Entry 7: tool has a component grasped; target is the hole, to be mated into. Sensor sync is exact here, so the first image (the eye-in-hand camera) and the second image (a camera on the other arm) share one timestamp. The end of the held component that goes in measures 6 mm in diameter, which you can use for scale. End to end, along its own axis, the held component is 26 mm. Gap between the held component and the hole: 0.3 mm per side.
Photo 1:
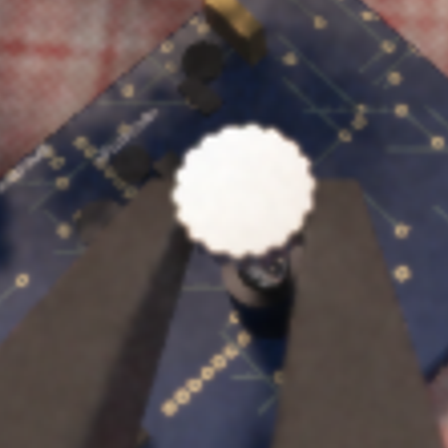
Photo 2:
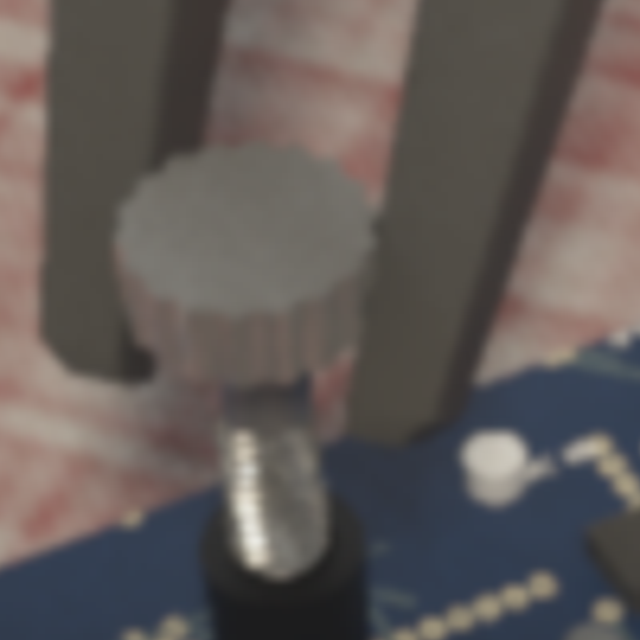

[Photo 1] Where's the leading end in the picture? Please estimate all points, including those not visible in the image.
(264, 264)

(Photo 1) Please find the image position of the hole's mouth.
(263, 265)

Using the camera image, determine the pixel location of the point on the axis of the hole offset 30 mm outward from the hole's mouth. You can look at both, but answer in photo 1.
(239, 175)

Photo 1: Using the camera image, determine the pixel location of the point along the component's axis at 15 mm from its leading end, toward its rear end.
(253, 223)

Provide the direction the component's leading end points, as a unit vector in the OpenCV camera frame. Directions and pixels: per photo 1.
[0.00, 0.43, 0.90]

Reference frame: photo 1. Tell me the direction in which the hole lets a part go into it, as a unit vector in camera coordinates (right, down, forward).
[0.00, 0.43, 0.90]

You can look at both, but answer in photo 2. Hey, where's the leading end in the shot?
(278, 541)

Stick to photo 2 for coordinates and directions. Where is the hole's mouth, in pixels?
(282, 542)

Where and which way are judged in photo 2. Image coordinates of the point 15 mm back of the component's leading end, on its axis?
(260, 365)

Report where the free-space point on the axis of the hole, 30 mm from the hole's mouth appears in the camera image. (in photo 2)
(241, 163)

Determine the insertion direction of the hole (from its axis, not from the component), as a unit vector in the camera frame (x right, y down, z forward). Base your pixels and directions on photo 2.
[0.02, 0.64, 0.77]

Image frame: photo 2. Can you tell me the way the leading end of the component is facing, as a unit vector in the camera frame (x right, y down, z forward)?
[0.02, 0.64, 0.77]

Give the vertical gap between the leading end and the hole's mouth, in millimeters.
0.2

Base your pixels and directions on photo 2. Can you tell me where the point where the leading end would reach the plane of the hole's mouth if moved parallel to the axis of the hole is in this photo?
(279, 543)

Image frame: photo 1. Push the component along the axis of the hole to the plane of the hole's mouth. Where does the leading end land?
(264, 264)

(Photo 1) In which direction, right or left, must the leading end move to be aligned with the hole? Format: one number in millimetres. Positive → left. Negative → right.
+0.2
